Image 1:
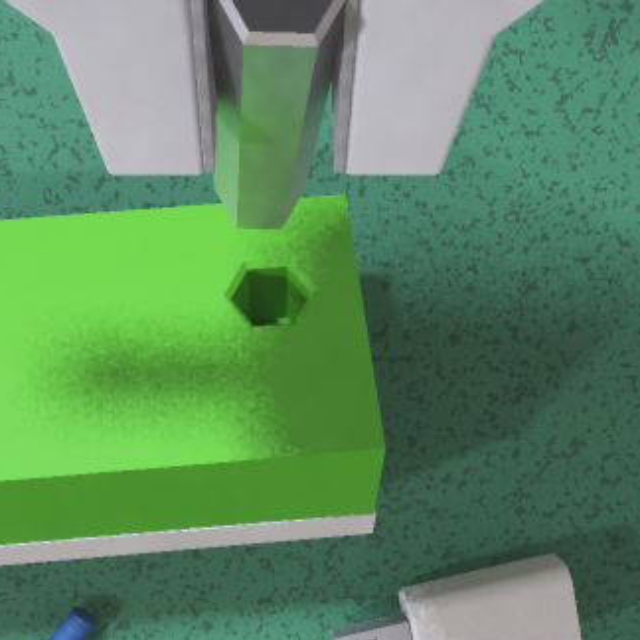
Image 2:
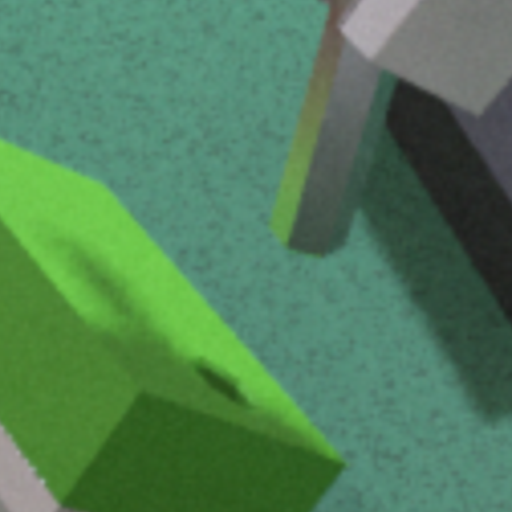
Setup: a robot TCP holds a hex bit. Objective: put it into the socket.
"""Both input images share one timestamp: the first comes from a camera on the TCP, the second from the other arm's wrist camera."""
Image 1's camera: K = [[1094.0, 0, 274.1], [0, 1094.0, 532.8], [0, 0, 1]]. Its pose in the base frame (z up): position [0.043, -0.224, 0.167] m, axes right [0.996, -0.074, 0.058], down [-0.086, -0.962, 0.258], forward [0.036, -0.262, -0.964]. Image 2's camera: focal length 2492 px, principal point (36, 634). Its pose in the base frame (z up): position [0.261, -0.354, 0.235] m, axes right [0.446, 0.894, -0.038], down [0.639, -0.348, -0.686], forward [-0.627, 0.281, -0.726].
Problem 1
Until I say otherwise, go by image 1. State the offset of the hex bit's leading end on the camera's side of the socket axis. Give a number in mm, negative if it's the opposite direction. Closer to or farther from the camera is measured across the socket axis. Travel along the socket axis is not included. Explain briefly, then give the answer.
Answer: Image 1: tip at (259, 191), socket at (270, 292)
Image 2: tip at (306, 239), socket at (226, 383)
Let g be the gap along the axis, d the offset away from image 1's camera, and s the offset to the right in image 1
s ≈ -1.2 mm
In image 1 it looks 10.9 mm out along the axis: 0.61 g + 0.79 d + 0.01 s = 10.9
In image 2 it looks 20.2 mm out along the axis: 0.97 g + 0.18 d - 0.19 s = 20.2
Solving: g = 21.0 mm, d = -2.4 mm
Answer: +2.4
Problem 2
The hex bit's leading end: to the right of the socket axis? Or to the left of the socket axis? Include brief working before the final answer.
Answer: Tip at (259, 191), socket at (270, 292)
Gap along the axis ≈ 21.1 mm
Pushed straight in, it lands at (261, 307)
Its miss has a component of 9.1 px to the left
Scale that way ≈ 7.8 px/mm
Offset = 9.1 / 7.8 = 1.2 mm
Answer: Left
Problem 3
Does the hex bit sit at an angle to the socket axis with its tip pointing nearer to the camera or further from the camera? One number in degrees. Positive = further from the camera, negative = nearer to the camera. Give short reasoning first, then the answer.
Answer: If it were straight, the hex bit would be seen about 42° from end-on
It's seen about 16° from end-on
Its tail end leans 42 - 16 = 26° nearer to the camera, so its tip points further from the camera
Answer: +26
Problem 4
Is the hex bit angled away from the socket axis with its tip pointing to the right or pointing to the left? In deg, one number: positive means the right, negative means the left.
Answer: -2
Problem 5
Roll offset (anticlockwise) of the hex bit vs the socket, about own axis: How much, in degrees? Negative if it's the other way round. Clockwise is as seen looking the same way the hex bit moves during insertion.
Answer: -5
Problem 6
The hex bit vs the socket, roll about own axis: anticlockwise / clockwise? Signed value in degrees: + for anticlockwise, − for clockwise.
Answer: -5
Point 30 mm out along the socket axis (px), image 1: (268, 112)
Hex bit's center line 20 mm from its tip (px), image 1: (265, 127)
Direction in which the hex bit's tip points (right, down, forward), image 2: [-0.18, 0.75, 0.64]
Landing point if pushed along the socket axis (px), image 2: (209, 373)
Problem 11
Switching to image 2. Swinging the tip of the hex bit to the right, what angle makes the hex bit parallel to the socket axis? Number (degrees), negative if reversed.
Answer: -17
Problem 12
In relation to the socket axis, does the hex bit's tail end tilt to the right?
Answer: No
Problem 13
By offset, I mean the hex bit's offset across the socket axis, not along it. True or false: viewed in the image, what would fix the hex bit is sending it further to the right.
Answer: True
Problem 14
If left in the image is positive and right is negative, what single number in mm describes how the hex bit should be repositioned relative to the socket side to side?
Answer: -2.6 mm
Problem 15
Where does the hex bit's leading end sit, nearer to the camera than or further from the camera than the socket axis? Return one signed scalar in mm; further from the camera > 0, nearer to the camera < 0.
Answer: -0.8
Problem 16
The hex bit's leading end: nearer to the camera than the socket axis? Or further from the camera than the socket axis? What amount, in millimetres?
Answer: 0.8 mm nearer
